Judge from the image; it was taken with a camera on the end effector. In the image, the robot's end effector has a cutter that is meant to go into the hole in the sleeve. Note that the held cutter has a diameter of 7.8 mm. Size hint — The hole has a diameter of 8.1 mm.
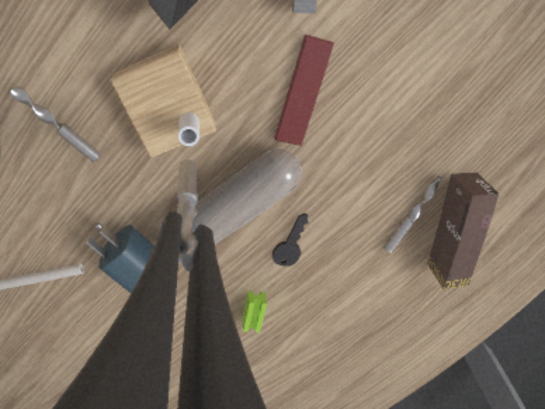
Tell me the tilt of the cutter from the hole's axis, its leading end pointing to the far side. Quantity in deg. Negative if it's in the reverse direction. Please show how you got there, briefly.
If it were straight, the cutter would be seen about 27° from end-on
It's seen about 28° from end-on
Its rear end leans 28 - 27 = 1° to the far side, so its leading end points to the near side
Answer: -1
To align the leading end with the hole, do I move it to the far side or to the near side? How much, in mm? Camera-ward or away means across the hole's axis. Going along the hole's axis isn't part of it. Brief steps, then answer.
Leading end at (187, 166), hole at (188, 136)
Gap along the axis ≈ 33.0 mm
Pushed straight in, it lands at (188, 137)
Its miss has a component of 1.1 px to the far side
Scale that way ≈ 1.79 px/mm
Offset = 1.1 / 1.79 = 0.6 mm
Answer: Near side, 0.6 mm
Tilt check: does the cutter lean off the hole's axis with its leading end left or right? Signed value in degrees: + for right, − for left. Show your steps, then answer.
Leading end at (187, 166)
50 mm back along its center line: (187, 232)
If it were straight, that would be at (186, 229)
The difference has a component of 1.4 px right
At about 2.82 px/mm, that's 1.4 / 2.82 = 0.5 mm
Its rear end leans asin(0.5 / 50) = 1° that way, so its leading end points left
Answer: -1
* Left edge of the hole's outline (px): (180, 136)
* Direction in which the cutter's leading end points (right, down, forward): [-0.07, -0.48, 0.87]
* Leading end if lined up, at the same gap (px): (188, 165)
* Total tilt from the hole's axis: 1°
